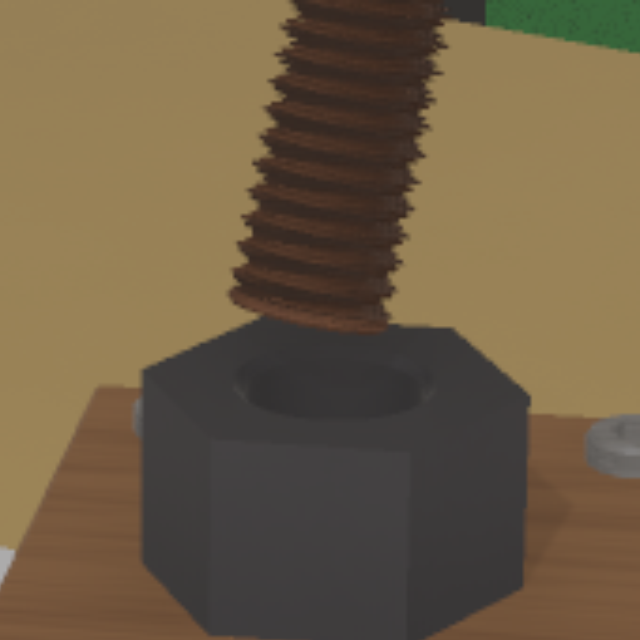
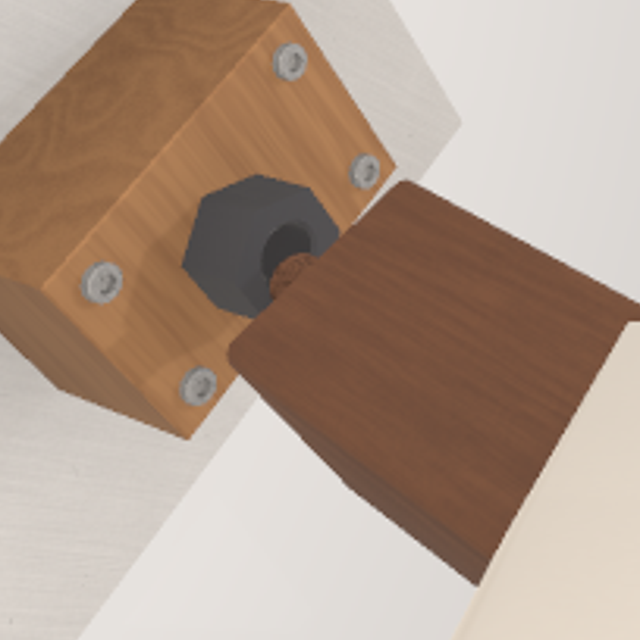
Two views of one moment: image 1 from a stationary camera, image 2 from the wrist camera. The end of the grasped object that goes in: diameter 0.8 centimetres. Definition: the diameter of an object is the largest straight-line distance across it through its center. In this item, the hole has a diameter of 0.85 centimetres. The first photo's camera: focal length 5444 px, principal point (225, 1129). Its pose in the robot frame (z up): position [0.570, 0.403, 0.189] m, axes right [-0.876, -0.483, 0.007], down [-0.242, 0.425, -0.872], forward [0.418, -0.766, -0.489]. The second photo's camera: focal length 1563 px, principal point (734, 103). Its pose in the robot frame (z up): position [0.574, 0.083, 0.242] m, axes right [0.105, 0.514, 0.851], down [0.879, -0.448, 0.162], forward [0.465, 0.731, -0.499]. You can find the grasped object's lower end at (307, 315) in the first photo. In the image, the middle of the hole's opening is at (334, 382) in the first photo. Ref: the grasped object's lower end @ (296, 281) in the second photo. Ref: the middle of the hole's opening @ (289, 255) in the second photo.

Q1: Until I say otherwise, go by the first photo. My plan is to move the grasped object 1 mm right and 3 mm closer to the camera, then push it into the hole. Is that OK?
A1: No. Swing the grasped object's back end 11° left and 13° closer to the camera, pivoting on its tip. Then make that move, and guide it straight in.
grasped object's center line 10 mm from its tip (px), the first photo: (350, 103)
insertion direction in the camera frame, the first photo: [-0.01, 0.87, 0.49]
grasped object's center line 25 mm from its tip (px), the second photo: (397, 347)
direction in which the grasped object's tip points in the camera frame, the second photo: [-0.67, -0.23, 0.71]
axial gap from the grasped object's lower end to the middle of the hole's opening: 2 mm
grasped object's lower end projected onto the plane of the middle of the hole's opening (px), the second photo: (284, 278)
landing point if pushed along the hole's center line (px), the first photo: (306, 361)
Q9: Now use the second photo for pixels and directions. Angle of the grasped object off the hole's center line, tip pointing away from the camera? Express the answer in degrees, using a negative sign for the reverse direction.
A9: 14
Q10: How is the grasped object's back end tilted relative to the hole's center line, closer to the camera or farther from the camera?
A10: closer
